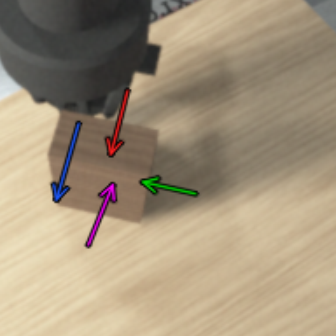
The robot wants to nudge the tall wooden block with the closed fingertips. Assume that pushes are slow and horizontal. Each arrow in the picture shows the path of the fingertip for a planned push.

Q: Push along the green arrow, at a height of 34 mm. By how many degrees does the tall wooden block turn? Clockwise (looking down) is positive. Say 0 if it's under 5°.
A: 0
